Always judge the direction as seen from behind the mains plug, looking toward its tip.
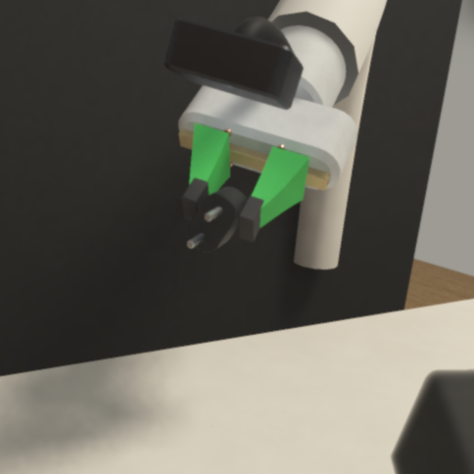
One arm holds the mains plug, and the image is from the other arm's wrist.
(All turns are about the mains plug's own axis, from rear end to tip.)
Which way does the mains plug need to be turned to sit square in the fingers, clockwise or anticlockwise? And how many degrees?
20° clockwise
